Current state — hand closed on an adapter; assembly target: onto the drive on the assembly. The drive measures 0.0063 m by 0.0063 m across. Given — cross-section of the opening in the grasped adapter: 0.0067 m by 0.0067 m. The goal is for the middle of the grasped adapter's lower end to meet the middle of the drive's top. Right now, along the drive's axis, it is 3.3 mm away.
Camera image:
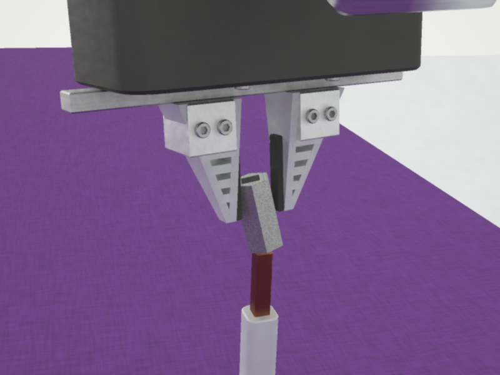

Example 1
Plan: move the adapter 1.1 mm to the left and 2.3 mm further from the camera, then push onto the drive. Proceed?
No. Tilt the adapter's tail end 14° to the right, pivoting on its leading end. Turn it 15° anticlockwise, as seen from its tail end. Then make that move, and guide it straight on.

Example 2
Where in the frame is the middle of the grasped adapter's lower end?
(265, 245)

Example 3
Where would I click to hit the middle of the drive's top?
(262, 250)

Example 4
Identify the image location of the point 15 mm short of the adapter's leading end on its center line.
(257, 208)

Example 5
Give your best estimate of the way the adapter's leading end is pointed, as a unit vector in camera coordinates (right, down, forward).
[0.21, 0.92, 0.32]

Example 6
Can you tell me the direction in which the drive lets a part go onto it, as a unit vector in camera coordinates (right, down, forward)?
[-0.03, 0.93, 0.35]

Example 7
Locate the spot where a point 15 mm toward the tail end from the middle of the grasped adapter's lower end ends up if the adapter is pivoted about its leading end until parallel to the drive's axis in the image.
(267, 208)

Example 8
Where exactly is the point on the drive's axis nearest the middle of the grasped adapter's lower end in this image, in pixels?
(262, 243)

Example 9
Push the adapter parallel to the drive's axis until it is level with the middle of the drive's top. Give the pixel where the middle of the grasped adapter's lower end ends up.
(265, 253)
